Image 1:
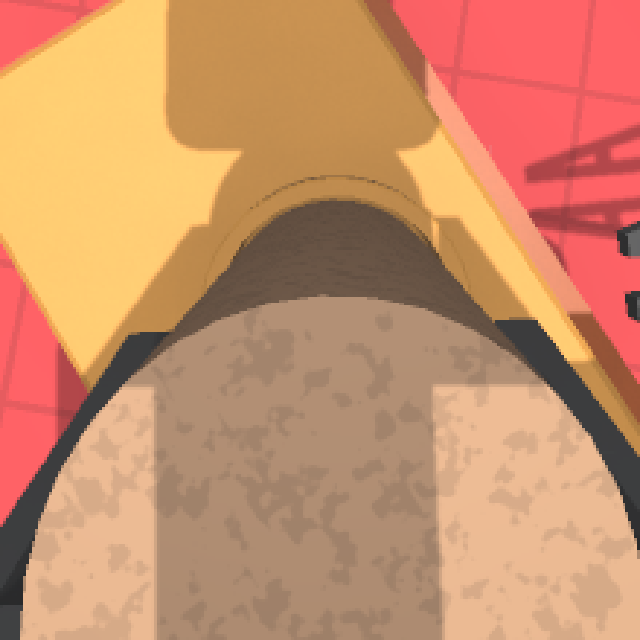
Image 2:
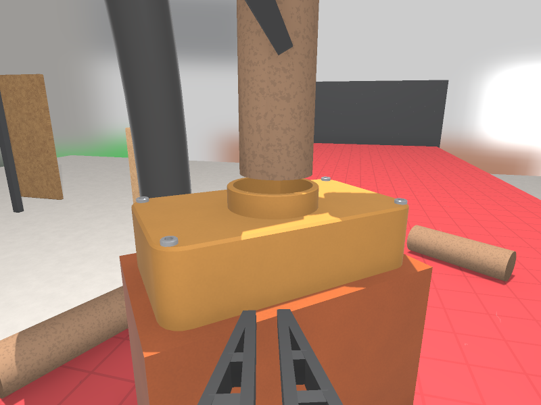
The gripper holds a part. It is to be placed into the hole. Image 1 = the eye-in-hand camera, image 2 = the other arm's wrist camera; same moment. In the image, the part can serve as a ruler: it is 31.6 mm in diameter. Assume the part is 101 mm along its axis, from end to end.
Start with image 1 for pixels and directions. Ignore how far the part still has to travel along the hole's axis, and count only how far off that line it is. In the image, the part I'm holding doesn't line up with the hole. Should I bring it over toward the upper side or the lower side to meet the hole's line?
lower
